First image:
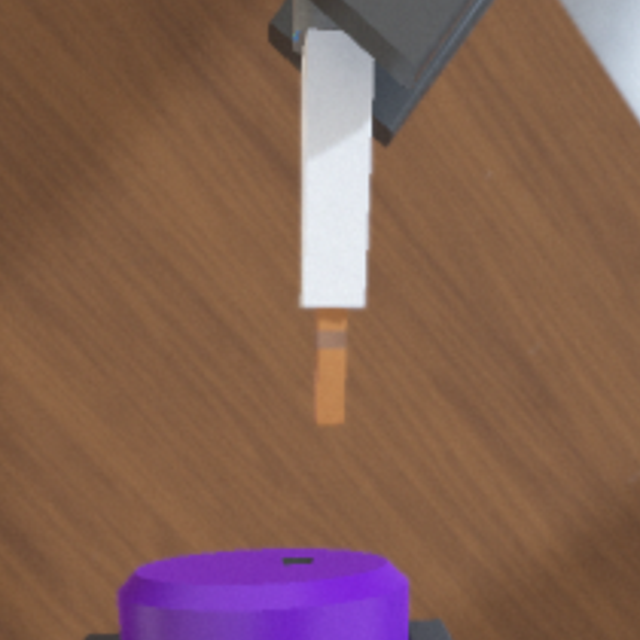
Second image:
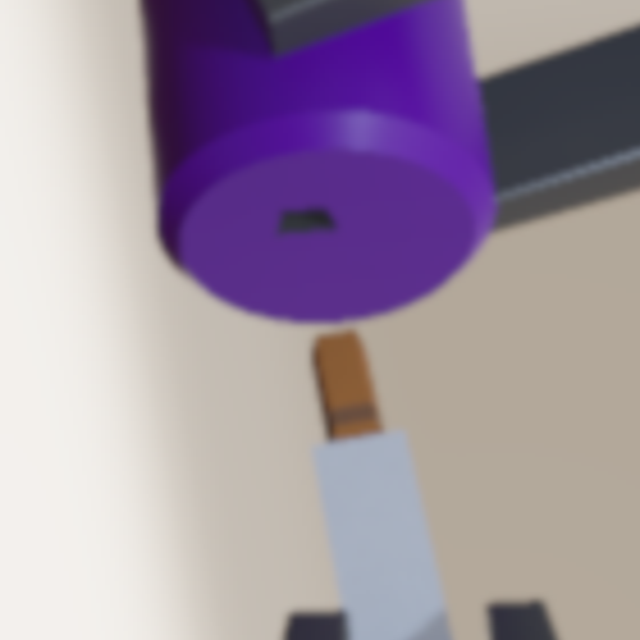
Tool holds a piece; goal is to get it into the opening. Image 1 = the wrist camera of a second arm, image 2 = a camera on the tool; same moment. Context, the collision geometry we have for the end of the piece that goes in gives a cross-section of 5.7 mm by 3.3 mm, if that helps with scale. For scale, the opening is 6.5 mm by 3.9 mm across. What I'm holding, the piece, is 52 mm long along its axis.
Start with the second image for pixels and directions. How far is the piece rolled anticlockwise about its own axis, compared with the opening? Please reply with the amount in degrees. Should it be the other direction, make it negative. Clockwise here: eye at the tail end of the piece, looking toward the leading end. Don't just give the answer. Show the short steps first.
Across its leading end, its midline runs from (308, 345) to (364, 336)
Matched to the opening, that would run from (308, 345) to (364, 336)
So it's rolled about 0°
So: 0
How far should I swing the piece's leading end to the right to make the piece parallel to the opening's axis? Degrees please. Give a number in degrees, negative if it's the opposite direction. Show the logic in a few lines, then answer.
Leading end at (336, 340)
30 mm back along its center line: (394, 619)
If it were straight, that would be at (368, 629)
The difference has a component of 27.0 px to the right
At about 10.89 px/mm, that's 27.0 / 10.89 = 2.5 mm
Its tail end leans asin(2.5 / 30) = 5° that way, so its leading end points to the left
So: 5
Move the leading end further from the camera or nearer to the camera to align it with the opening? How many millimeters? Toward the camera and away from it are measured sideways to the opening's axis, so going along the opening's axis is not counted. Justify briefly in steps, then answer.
The second image: leading end at (336, 340), opening at (305, 220)
The first image: leading end at (328, 422), opening at (298, 560)
Let g be the gap along the axis, d the offset away from the second image's camera, and s the offset to the right in the second image
s ≈ 1.7 mm
In the second image it looks 11.2 mm out along the axis: 0.82 g + 0.57 d = 11.2
In the first image it looks 4.3 mm across the axis (right is positive): -1.0 d + 0.02 s = 4.3
Solving: g = 16.6 mm, d = -4.3 mm
So: 4.3 mm further
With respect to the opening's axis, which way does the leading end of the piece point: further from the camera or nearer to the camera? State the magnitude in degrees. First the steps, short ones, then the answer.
If it were straight, the piece would be seen about 60° from end-on
It's seen about 57° from end-on
Its tail end leans 60 - 57 = 3° nearer to the camera, so its leading end points further from the camera
So: 3 degrees further
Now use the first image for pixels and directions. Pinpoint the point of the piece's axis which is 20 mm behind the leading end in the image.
(333, 237)
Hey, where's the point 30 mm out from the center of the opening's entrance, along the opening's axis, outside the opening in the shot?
(288, 305)
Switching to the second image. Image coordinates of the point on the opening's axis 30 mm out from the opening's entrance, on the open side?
(334, 486)
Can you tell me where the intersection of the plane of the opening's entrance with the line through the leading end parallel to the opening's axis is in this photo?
(319, 194)
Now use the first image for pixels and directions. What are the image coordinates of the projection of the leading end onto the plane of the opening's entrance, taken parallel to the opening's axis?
(332, 561)
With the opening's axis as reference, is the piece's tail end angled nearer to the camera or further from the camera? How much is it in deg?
5 degrees nearer
